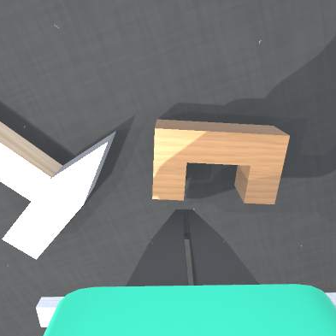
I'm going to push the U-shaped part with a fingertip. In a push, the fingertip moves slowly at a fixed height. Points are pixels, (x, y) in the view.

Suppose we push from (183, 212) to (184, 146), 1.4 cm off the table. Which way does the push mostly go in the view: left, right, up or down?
up

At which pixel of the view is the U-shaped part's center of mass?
(215, 155)

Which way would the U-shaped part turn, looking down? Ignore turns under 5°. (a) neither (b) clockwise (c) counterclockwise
b
